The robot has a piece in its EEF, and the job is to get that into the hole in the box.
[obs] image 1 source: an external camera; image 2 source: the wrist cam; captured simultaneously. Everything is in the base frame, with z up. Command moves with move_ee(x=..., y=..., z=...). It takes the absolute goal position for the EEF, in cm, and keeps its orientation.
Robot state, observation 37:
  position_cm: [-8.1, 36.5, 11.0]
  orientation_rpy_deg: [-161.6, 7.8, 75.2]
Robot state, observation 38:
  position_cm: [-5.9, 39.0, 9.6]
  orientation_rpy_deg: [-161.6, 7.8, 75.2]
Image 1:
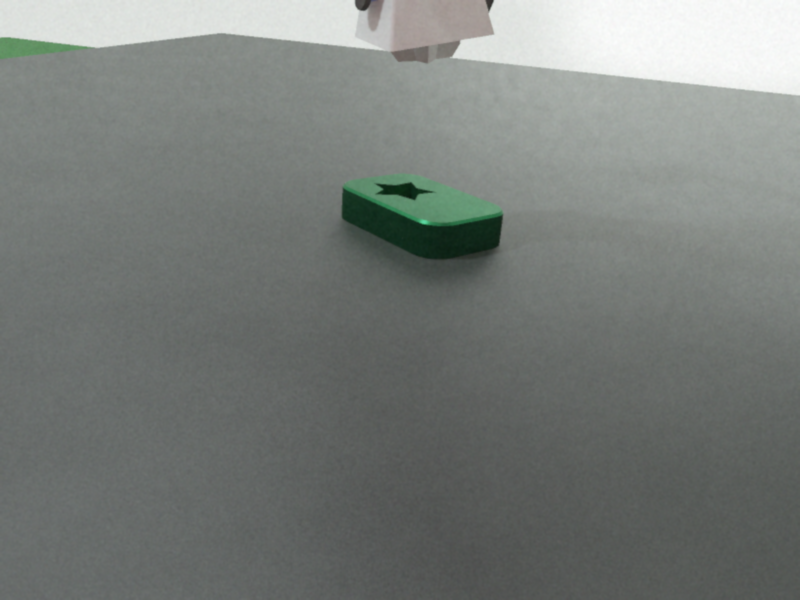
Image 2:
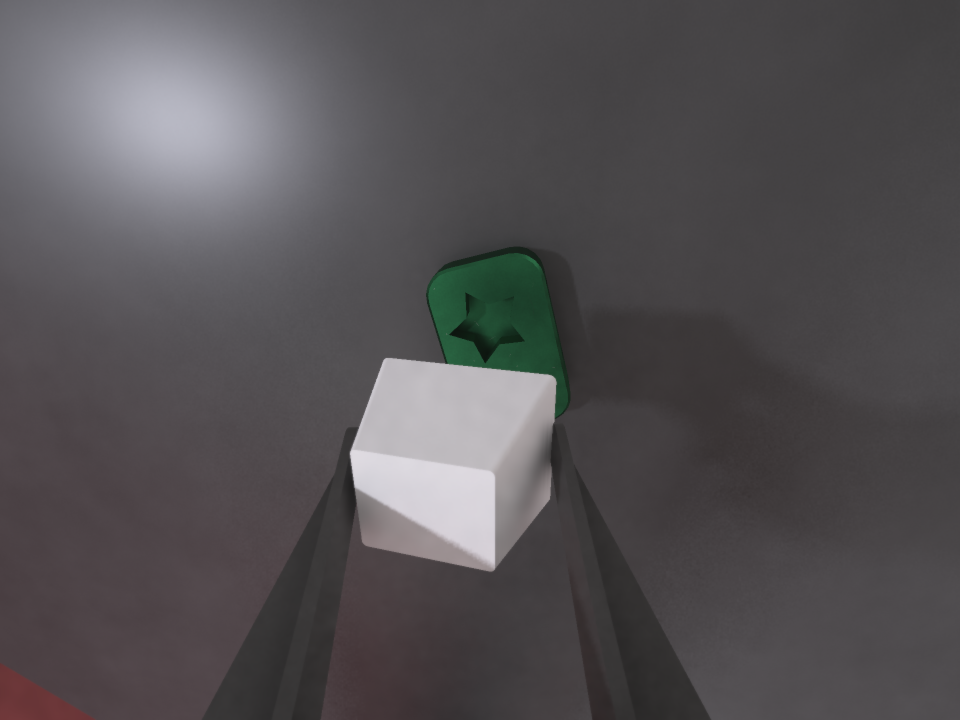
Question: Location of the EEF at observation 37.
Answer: [-8.1, 36.5, 11.0]

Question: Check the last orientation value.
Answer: [-161.6, 7.8, 75.2]
